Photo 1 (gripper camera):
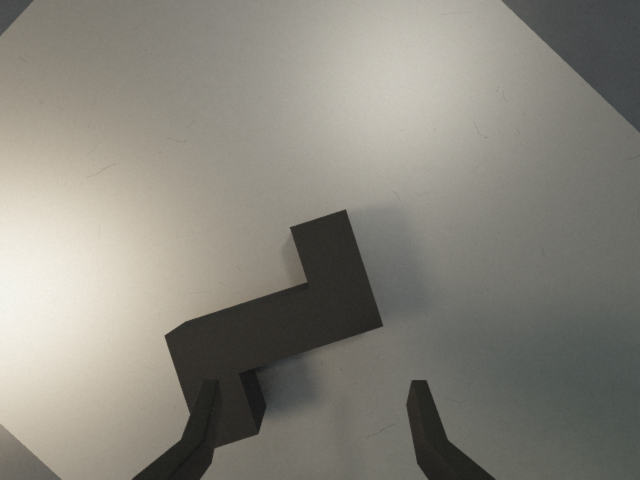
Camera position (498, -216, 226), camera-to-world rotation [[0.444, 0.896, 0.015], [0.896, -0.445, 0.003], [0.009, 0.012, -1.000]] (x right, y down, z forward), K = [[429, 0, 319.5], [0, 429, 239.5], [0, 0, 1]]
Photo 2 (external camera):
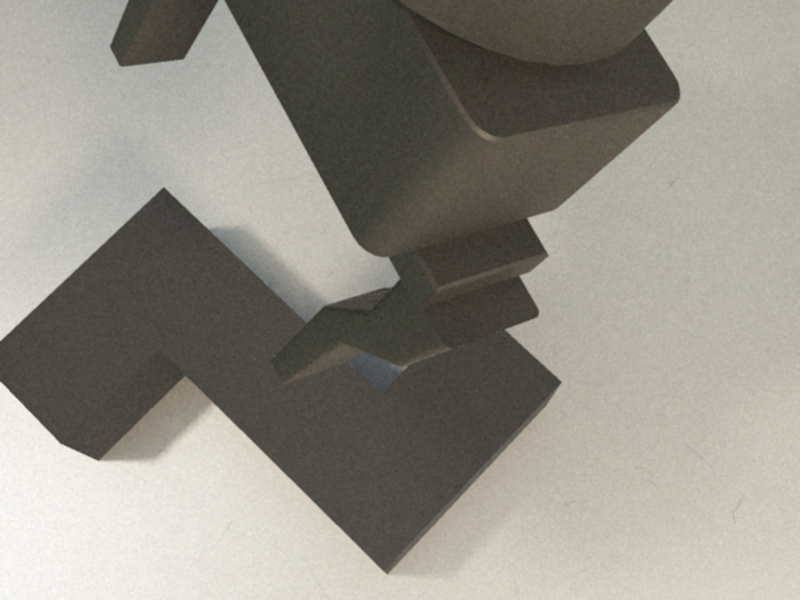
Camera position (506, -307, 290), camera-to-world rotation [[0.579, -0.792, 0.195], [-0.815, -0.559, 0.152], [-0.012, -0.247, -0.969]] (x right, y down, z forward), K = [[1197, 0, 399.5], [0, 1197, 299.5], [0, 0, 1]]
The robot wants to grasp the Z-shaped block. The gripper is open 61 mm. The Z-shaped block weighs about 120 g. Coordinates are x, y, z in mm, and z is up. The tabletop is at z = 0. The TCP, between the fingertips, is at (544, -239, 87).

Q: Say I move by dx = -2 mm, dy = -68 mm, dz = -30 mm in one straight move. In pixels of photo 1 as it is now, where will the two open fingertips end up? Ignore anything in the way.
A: (82, 436) and (236, 437)

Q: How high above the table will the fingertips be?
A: 57 mm

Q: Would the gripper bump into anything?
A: No.
